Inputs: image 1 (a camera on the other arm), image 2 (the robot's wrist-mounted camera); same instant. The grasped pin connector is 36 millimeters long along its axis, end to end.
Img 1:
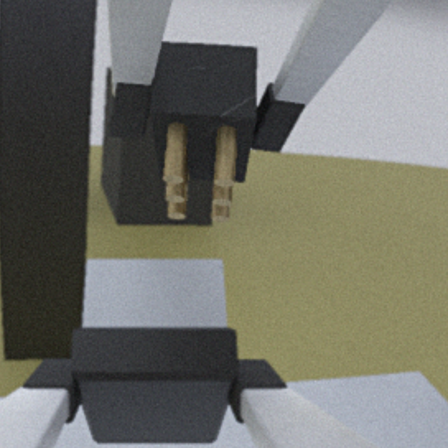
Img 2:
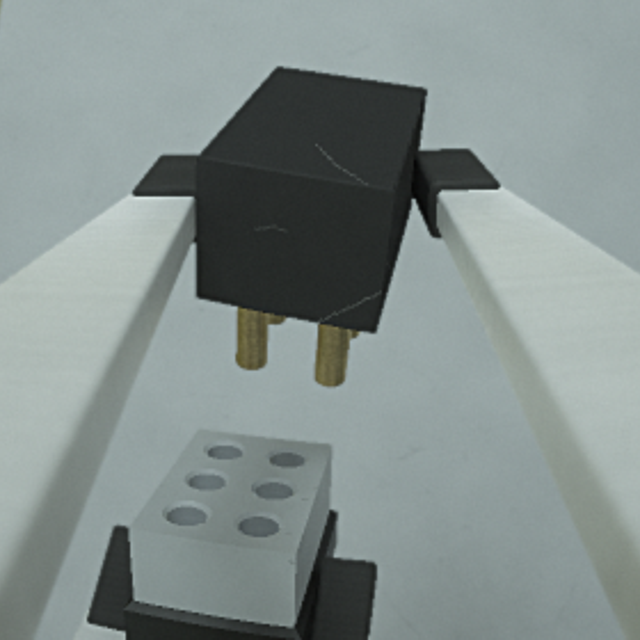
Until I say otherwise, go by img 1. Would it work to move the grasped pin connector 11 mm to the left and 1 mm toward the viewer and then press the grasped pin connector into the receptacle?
No. Tilt the grasped pin connector's rear end 6 degrees to the left and 17 degrees away from the viewer, pivoting on its leading end. Twist it 3 degrees anticlockwise, as seen from its rear end. Then make that move, and guide it straight in.

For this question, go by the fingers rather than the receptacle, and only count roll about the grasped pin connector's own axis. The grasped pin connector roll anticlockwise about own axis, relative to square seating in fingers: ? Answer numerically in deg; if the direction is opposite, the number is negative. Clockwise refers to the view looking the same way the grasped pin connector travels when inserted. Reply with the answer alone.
-14
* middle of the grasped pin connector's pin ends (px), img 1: [198, 200]
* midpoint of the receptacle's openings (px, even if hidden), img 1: [154, 307]
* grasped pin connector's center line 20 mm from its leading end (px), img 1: [203, 131]
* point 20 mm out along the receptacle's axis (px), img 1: [154, 235]
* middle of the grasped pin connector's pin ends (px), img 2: [308, 323]
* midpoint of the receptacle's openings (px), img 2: [240, 484]
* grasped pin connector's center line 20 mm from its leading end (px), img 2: [318, 216]
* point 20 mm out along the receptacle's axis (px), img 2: [240, 381]
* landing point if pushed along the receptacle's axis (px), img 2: [303, 490]
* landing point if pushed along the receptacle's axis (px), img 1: [204, 308]
